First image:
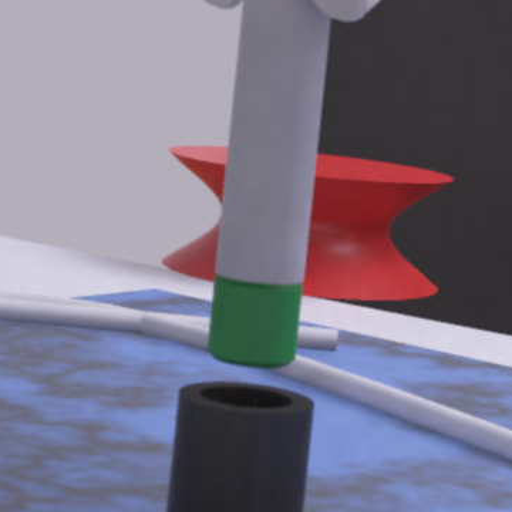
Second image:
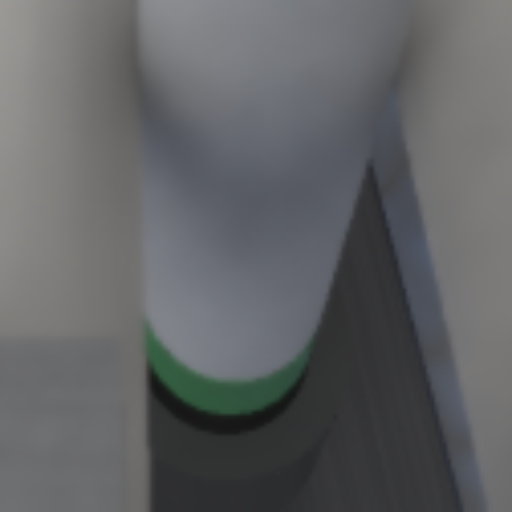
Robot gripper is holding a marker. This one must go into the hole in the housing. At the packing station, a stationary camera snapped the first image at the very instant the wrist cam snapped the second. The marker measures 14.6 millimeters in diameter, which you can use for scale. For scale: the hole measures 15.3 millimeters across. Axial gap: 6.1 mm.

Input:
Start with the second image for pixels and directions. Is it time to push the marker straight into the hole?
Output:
Yes. It's lined up and straight, so guide it straight in.
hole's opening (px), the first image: (246, 397)
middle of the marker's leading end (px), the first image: (250, 359)
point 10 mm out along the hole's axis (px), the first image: (253, 336)
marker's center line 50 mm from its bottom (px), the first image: (282, 56)
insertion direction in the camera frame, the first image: [-0.10, 0.99, 0.00]
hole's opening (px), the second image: (223, 339)
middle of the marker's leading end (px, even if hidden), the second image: (226, 324)
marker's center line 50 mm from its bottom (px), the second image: (252, 137)
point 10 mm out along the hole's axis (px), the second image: (227, 312)
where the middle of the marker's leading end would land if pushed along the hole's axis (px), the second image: (223, 340)
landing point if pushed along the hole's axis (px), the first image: (246, 396)
